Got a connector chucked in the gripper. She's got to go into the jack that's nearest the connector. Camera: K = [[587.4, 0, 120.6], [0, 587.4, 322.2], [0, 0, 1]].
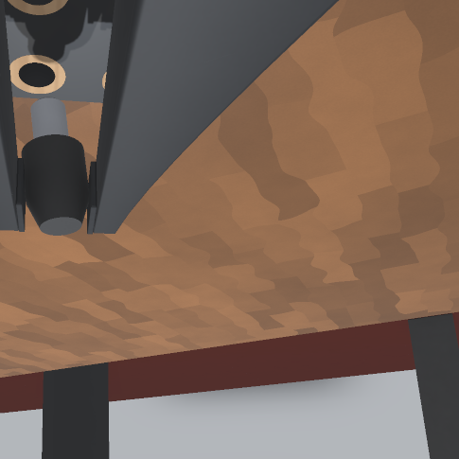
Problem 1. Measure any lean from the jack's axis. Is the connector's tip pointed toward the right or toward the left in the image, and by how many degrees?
Toward the left, 6°
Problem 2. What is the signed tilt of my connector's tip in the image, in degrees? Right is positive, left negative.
-6°
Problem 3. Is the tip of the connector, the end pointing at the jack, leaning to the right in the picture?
No
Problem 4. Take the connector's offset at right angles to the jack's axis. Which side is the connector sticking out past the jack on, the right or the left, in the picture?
right
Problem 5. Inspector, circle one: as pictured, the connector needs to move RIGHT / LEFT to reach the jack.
Left
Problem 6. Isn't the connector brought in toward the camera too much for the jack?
Yes
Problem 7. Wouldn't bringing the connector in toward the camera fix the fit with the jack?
No
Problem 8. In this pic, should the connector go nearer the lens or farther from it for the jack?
Farther
